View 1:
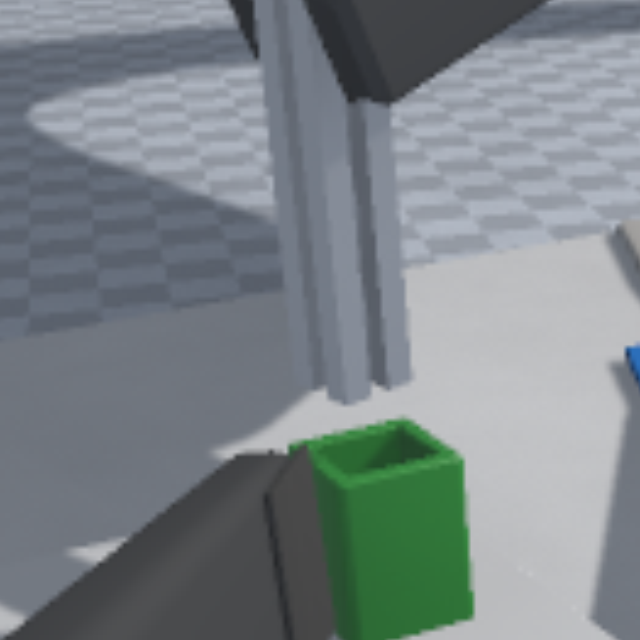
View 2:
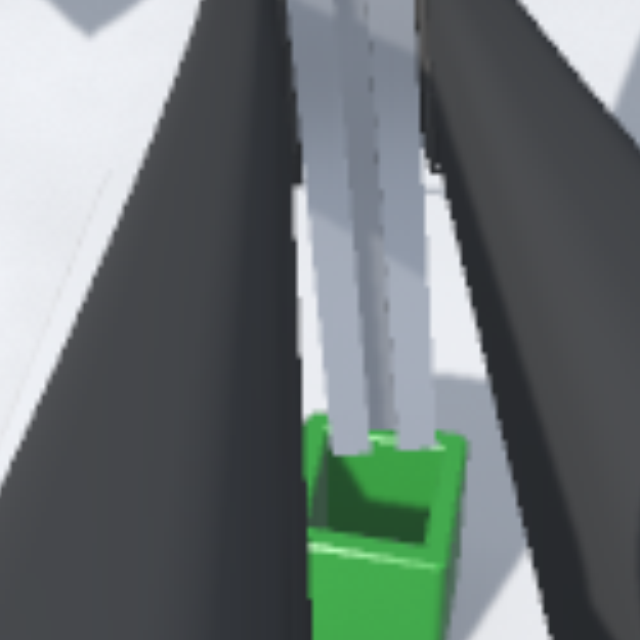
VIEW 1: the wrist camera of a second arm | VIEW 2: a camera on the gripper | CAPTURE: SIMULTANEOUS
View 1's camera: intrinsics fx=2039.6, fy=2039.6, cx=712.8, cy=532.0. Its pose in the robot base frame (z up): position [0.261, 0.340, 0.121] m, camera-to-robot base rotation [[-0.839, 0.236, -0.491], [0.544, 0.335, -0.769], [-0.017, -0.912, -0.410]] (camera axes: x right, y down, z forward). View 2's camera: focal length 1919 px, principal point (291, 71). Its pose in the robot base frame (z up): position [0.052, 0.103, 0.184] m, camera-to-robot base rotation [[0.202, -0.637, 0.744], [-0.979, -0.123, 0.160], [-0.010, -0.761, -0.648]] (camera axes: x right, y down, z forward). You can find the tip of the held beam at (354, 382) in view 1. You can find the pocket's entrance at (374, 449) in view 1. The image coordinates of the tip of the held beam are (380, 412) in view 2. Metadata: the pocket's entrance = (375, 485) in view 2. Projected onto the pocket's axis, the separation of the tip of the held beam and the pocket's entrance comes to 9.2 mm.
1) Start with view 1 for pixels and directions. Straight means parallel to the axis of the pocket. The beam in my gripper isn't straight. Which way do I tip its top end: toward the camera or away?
Away from the camera.
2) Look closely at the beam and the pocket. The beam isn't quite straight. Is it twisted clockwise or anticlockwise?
anticlockwise
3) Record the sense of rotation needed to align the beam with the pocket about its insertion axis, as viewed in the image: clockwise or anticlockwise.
clockwise
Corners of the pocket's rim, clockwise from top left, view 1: (311, 445), (397, 425), (437, 453), (349, 474)
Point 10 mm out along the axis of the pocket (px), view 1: (367, 373)
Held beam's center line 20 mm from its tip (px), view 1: (339, 225)
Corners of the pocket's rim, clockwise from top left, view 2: (328, 431), (441, 448), (424, 543), (306, 523)
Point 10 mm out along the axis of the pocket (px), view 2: (377, 421)
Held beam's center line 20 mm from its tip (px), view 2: (369, 263)
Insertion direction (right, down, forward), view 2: [0.01, 0.76, 0.65]
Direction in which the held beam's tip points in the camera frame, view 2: [0.08, 0.79, 0.61]
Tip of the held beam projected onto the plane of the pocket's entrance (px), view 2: (378, 471)
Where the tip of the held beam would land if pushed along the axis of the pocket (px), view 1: (360, 452)
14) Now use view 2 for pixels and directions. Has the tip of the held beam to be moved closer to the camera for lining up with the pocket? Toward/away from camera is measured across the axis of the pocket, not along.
Yes
